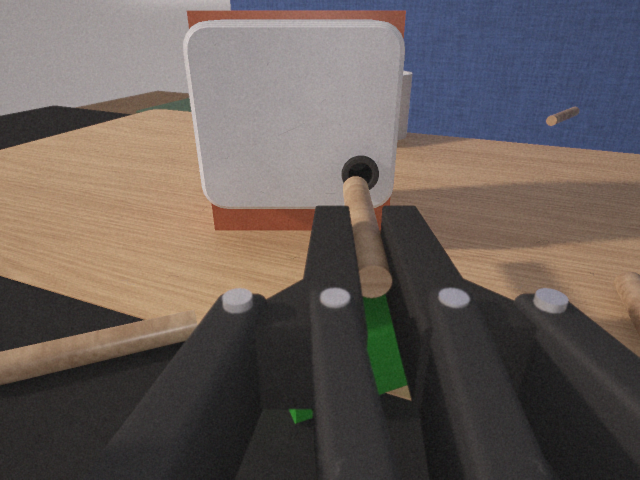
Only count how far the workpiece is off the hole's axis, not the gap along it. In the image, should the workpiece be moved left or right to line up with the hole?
Right
